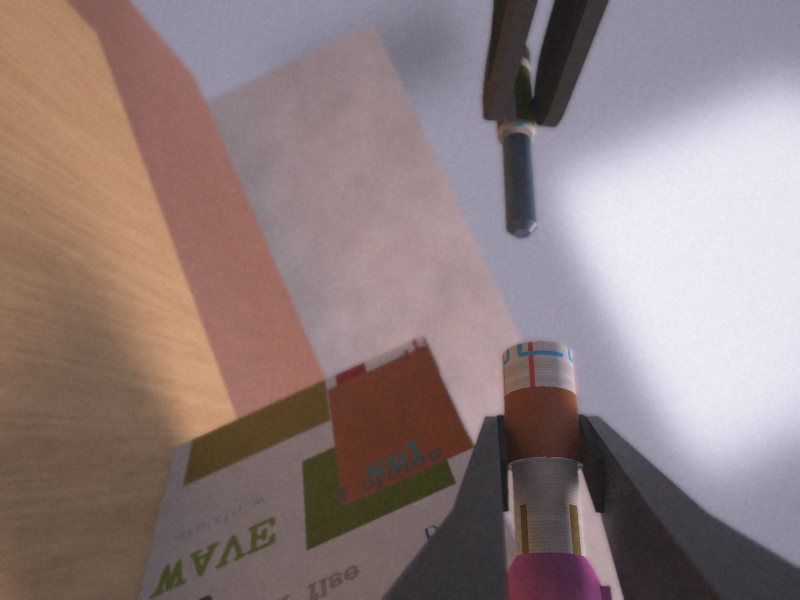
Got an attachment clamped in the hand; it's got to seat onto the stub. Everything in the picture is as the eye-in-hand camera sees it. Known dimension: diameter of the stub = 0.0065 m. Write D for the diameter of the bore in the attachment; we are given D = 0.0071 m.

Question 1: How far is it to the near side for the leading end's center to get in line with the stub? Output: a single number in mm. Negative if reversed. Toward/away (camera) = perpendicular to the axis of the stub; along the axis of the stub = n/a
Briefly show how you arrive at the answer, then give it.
Leading end at (536, 354), stub at (522, 234)
Gap along the axis ≈ 26.7 mm
Pushed straight on, it lands at (529, 234)
Its miss has a component of 1.5 px to the far side
Scale that way ≈ 2.74 px/mm
Offset = 1.5 / 2.74 = 0.5 mm
Answer: 0.5
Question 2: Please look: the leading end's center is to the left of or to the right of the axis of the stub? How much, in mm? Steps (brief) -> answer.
Leading end at (536, 354), stub at (522, 234)
Gap along the axis ≈ 26.7 mm
Pushed straight on, it lands at (529, 234)
Its miss has a component of 6.9 px right
Scale that way ≈ 4.98 px/mm
Offset = 6.9 / 4.98 = 1.4 mm
Answer: right, 1.4 mm
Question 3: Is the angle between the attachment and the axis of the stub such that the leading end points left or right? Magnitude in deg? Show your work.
Leading end at (536, 354)
30 mm back along its center line: (548, 522)
If it were straight, that would be at (548, 522)
The difference has a component of 0.0 px right
At about 6.23 px/mm, that's 0.0 / 6.23 = 0.0 mm
Its tail end leans asin(0.0 / 30) = 0° that way
Answer: 0 degrees
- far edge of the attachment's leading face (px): (537, 367)
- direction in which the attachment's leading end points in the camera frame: [0.04, -0.88, 0.48]
